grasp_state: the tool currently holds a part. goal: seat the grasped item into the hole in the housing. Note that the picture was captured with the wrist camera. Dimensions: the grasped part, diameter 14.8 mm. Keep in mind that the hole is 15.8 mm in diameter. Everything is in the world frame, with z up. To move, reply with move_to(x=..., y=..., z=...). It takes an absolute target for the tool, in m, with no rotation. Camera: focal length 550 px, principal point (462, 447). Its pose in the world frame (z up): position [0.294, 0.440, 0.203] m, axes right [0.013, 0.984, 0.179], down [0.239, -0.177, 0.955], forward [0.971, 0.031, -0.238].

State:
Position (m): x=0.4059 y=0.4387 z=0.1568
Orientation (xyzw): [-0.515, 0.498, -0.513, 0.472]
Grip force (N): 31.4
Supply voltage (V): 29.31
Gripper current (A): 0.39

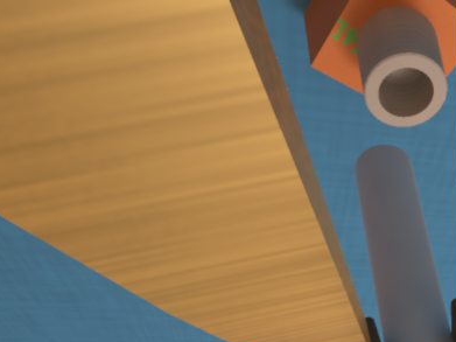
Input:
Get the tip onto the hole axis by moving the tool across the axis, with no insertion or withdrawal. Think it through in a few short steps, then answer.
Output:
Now at x=0.4059 y=0.4387 z=0.1568
Move by x=0.0078 y=0.0098 z=0.0000
x: 0.4059 + 0.0078 = 0.4137
y: 0.4387 + 0.0098 = 0.4485
z: 0.1568 + 0.0000 = 0.1568
Final answer: move_to(x=0.4137, y=0.4485, z=0.1568)
